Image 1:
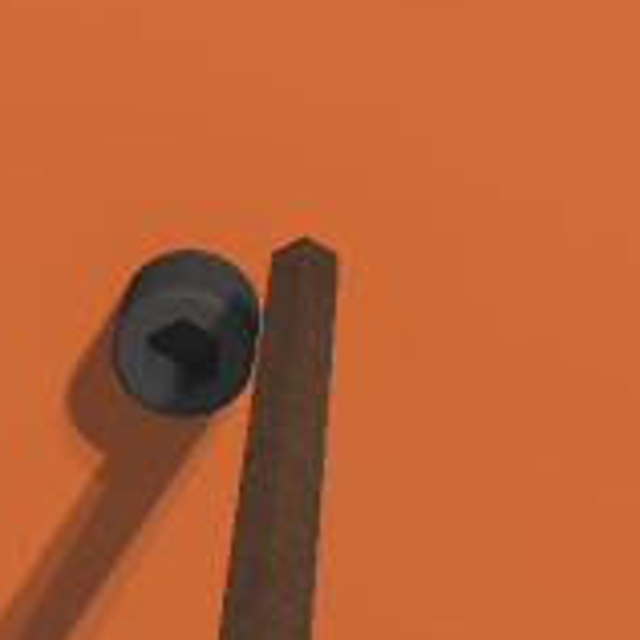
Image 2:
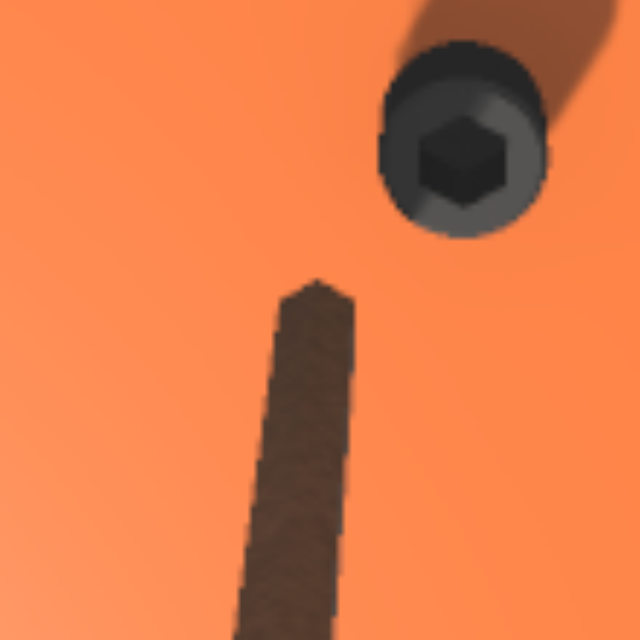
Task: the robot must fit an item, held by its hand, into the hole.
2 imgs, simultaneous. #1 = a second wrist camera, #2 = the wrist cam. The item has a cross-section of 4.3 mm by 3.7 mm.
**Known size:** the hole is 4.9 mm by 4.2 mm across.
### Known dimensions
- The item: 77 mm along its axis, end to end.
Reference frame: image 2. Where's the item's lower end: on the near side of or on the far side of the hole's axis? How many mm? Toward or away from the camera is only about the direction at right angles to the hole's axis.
far side, 7 mm
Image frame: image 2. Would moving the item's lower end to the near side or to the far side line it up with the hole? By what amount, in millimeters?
near side, 7 mm
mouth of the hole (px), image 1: (182, 356)
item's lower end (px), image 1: (304, 268)
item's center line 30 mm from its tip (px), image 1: (277, 531)
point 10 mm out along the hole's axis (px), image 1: (166, 434)
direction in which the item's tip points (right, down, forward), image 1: [0.02, -0.37, 0.93]
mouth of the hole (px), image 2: (463, 161)
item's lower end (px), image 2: (317, 317)
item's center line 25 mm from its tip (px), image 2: (292, 563)
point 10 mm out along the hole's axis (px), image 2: (464, 238)
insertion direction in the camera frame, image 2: [0.02, -0.37, 0.93]
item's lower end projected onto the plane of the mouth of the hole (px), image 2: (320, 294)
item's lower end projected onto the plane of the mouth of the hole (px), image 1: (306, 248)
